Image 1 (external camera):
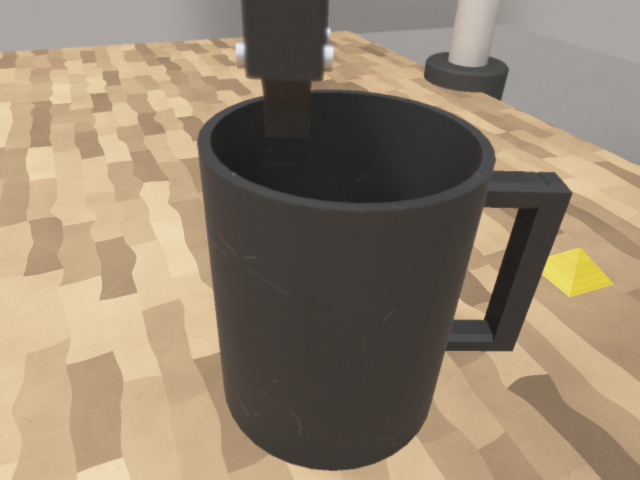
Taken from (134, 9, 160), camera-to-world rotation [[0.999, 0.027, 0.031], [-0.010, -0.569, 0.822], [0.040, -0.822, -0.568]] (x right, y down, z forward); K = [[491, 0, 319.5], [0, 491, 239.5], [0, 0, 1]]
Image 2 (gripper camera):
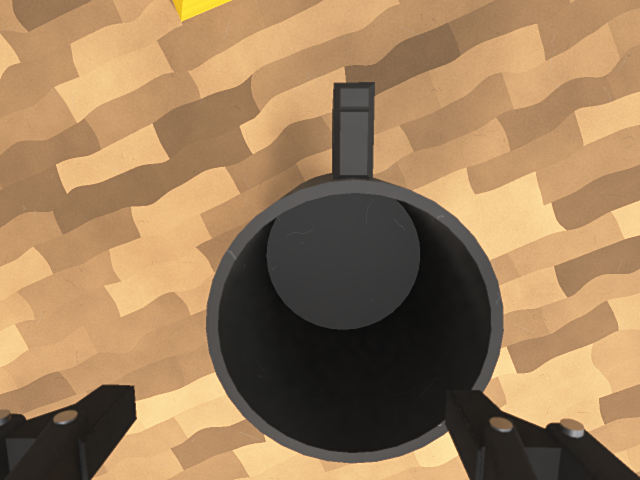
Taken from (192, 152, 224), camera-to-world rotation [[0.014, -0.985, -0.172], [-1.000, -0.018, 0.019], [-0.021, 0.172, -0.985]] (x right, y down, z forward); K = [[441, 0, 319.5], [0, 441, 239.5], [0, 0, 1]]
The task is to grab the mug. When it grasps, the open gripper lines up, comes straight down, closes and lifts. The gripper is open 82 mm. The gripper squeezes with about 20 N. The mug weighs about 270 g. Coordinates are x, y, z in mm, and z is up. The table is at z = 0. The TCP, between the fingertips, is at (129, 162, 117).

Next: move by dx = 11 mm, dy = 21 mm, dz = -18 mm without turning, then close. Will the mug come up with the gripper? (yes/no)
yes

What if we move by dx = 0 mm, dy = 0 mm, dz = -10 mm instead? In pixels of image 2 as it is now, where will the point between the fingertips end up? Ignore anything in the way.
(292, 385)

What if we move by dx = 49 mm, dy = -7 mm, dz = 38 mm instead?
(315, 249)

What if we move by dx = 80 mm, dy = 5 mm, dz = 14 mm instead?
(260, 75)

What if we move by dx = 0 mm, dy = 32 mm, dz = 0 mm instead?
(168, 401)
